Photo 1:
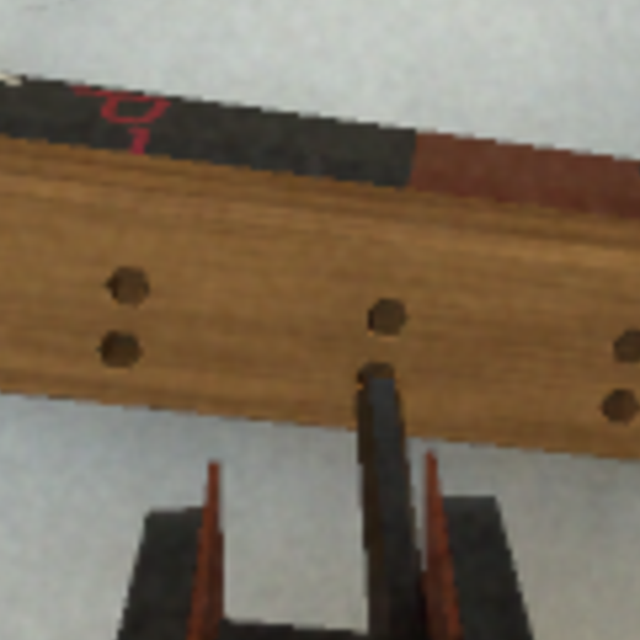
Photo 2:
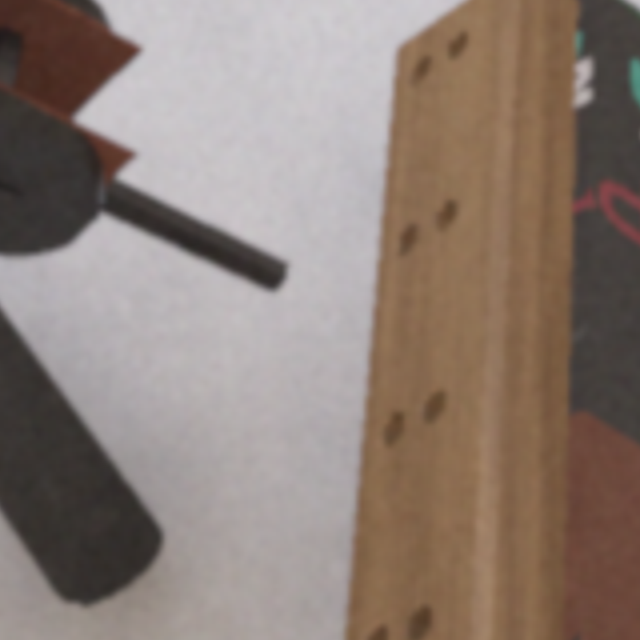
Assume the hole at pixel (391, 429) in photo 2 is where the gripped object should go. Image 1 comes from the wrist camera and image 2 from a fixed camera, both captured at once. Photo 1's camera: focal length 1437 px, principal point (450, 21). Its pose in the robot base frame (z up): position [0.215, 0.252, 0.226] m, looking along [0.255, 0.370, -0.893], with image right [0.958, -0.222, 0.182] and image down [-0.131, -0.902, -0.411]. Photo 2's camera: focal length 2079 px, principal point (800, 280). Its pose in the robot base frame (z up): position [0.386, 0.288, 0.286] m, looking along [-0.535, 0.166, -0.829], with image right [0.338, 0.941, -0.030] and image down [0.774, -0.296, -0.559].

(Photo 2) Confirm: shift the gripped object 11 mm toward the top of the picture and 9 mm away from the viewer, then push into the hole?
No. That move goes the wrong way. Move the gripped object 11 mm toward the bottom of the picture and 9 mm away from the viewer. Then guide it straight in.
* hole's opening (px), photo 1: (376, 380)
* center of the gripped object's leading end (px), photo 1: (378, 395)
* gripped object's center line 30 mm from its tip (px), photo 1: (396, 601)
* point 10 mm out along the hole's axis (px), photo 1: (380, 426)
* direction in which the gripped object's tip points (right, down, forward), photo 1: [-0.10, -0.26, 0.96]
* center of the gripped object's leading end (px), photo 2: (279, 277)
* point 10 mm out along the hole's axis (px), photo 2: (327, 400)
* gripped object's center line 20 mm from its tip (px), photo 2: (128, 205)
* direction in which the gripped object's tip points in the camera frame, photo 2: [0.66, 0.39, 0.64]
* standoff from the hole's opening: 28 mm
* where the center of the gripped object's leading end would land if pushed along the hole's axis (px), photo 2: (464, 367)
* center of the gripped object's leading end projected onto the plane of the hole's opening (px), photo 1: (367, 270)
